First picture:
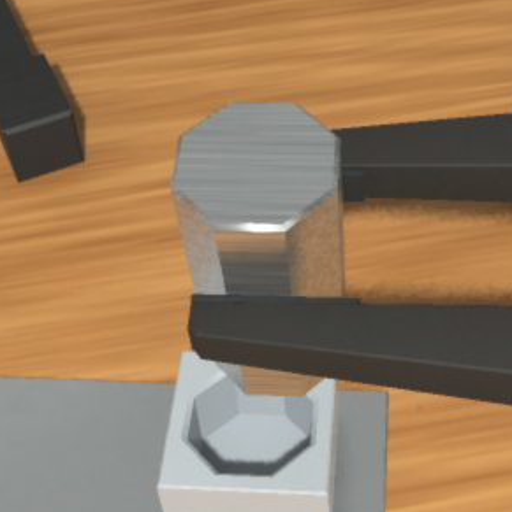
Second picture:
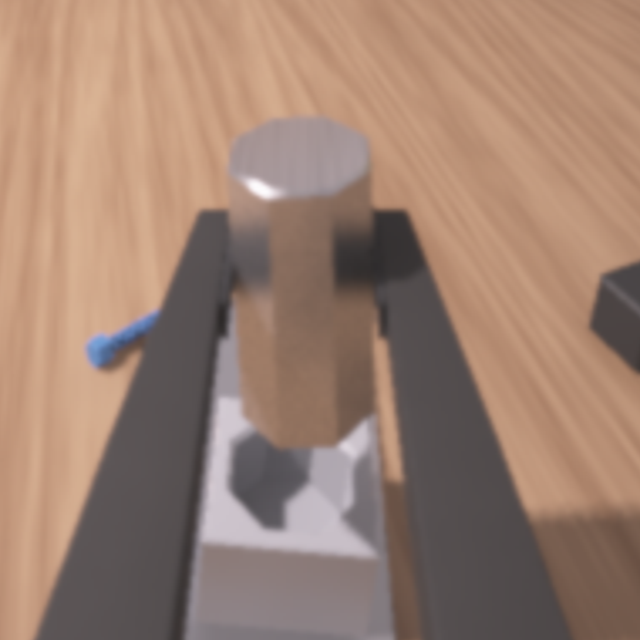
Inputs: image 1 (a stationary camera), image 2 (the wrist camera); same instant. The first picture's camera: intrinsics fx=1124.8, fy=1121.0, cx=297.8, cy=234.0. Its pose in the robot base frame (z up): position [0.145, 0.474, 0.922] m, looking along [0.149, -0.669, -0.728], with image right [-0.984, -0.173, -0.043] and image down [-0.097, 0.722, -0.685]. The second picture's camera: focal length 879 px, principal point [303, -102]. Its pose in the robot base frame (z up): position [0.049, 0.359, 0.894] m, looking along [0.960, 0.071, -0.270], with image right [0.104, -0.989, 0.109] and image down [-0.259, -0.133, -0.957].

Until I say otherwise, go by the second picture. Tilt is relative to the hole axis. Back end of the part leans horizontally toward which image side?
Left
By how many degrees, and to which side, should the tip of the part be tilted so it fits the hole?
8° to the left
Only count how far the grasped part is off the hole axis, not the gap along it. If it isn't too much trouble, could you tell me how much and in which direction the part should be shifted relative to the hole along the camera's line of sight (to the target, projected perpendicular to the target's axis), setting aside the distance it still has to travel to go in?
6.7 mm away from the camera
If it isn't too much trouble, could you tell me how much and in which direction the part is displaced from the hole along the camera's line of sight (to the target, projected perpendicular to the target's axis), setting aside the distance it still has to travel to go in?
6.7 mm toward the camera
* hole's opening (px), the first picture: [250, 418]
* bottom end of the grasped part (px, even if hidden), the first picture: [279, 338]
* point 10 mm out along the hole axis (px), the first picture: [246, 387]
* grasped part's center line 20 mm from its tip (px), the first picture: [270, 274]
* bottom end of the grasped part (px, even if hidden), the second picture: [307, 394]
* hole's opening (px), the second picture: [292, 469]
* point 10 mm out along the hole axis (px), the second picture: [298, 427]
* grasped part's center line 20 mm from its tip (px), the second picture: [304, 299]
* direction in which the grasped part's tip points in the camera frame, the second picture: [0.03, 0.96, 0.27]
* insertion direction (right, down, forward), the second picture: [-0.11, 0.96, 0.27]
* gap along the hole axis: 24.5 mm
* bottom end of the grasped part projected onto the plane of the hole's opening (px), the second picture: [293, 502]
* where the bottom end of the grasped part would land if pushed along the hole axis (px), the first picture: [286, 418]
